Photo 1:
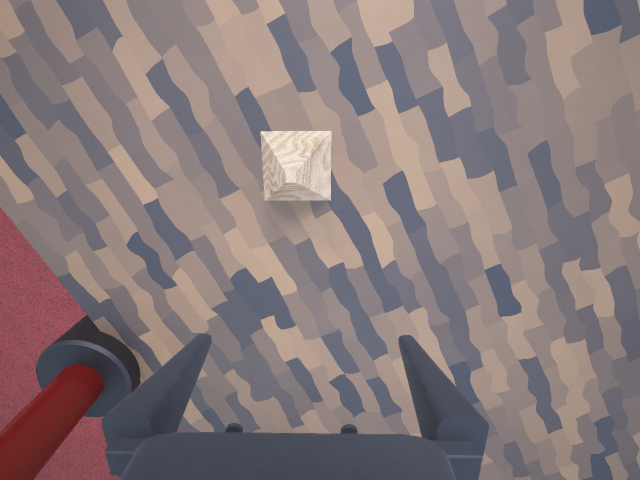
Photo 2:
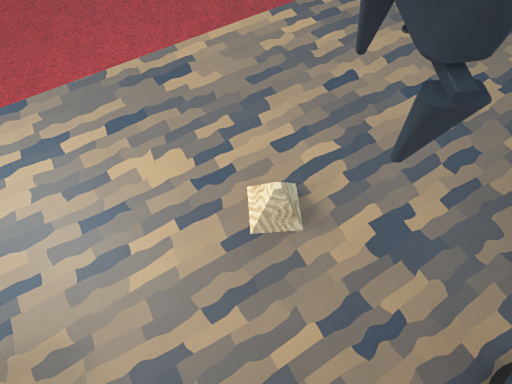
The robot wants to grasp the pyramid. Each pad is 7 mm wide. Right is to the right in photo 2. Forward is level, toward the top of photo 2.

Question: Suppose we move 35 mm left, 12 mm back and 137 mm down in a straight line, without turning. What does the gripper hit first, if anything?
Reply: Nothing
